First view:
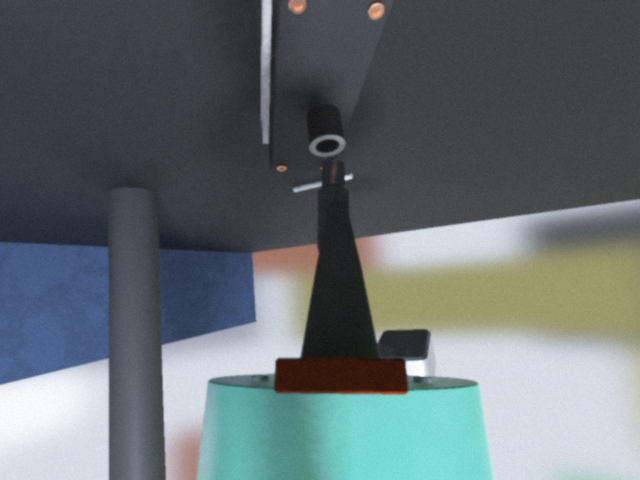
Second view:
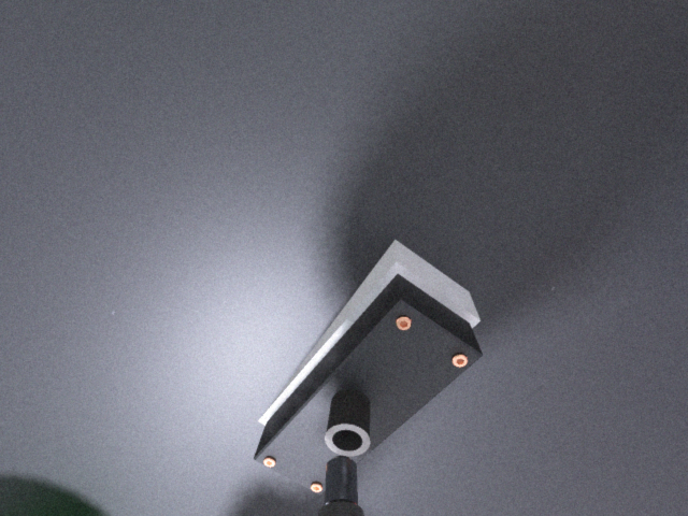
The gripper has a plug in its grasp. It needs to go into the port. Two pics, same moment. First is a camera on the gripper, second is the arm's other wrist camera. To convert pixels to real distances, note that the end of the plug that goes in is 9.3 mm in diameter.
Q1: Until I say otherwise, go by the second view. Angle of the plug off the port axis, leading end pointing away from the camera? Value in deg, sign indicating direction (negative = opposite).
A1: -5
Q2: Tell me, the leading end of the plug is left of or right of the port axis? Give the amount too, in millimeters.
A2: 1.2 mm left
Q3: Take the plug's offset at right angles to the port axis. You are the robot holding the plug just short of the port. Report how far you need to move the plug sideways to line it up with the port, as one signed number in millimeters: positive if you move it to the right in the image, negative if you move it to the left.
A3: +1.2 mm
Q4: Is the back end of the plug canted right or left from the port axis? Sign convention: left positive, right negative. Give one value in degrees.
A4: -6
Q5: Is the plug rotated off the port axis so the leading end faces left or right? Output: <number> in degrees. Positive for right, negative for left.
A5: -6
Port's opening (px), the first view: (327, 146)
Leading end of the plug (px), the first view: (332, 162)
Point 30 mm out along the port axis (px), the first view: (337, 213)
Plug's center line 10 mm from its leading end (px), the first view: (333, 184)
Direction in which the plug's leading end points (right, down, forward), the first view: [0.01, -0.94, 0.34]
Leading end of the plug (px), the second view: (341, 461)
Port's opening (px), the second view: (347, 440)
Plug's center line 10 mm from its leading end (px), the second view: (341, 497)
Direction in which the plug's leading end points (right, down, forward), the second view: [0.00, -0.48, 0.88]
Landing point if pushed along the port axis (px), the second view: (343, 439)
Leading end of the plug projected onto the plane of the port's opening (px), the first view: (330, 145)
